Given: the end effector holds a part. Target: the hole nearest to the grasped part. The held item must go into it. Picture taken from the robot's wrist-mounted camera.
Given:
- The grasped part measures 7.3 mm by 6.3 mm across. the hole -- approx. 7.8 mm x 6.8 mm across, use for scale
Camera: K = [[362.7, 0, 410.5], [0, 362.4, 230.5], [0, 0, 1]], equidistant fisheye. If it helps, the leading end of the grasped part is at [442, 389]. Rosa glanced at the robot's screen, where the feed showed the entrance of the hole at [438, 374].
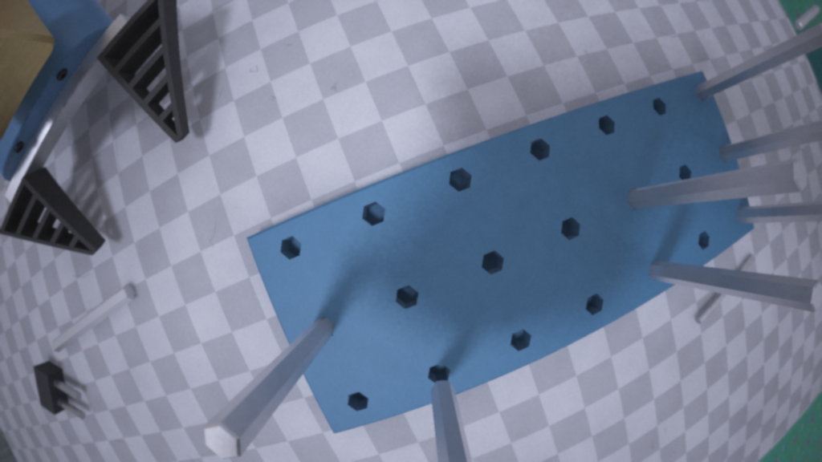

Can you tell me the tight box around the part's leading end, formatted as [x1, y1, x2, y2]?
[432, 381, 452, 397]
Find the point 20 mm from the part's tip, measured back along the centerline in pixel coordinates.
[448, 423]
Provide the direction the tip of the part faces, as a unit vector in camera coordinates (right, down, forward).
[0.00, -0.03, 1.00]
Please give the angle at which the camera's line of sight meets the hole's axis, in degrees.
23
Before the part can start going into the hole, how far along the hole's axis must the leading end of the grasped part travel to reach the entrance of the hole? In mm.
10.3 mm
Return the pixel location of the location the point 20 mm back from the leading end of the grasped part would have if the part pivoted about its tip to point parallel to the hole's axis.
[448, 421]
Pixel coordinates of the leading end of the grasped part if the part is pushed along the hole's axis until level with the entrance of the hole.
[439, 376]
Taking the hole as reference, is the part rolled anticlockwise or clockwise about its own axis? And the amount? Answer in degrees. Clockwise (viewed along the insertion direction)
22 deg clockwise
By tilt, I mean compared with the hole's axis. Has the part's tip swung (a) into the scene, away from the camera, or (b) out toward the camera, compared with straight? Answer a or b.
b
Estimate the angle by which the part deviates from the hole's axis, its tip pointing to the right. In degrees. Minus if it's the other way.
1
